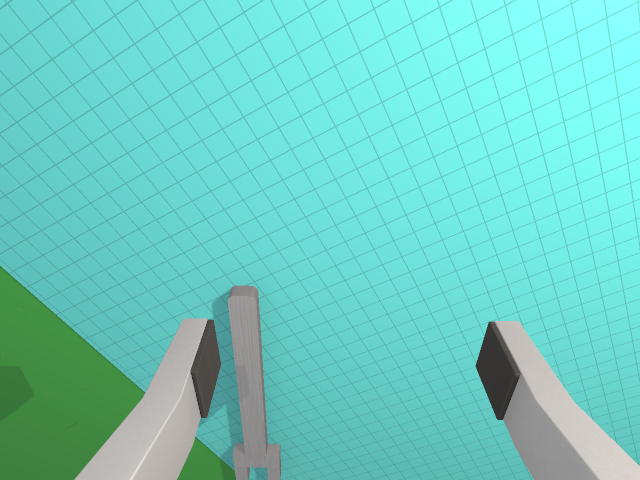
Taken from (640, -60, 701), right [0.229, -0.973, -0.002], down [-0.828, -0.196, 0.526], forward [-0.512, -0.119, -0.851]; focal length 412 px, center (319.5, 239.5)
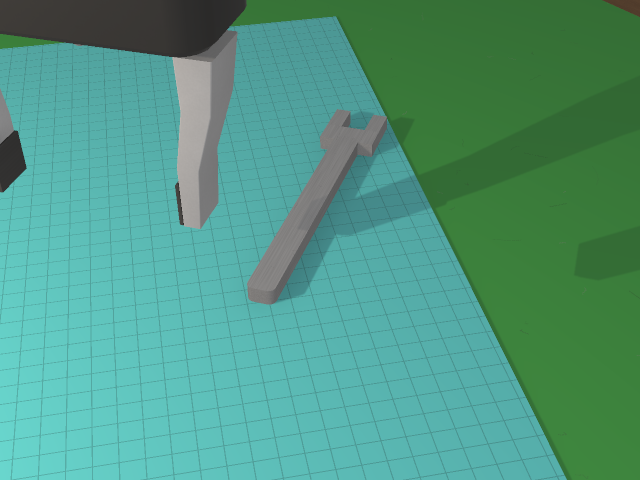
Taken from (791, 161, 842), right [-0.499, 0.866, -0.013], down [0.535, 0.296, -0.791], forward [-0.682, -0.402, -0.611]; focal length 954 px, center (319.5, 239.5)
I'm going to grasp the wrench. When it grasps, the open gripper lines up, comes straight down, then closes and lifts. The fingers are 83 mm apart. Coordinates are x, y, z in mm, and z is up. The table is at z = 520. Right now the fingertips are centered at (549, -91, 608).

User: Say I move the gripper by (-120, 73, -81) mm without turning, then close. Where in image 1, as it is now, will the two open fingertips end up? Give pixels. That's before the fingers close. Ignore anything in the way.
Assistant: (106, 361) and (242, 362)

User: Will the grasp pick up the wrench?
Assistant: No.
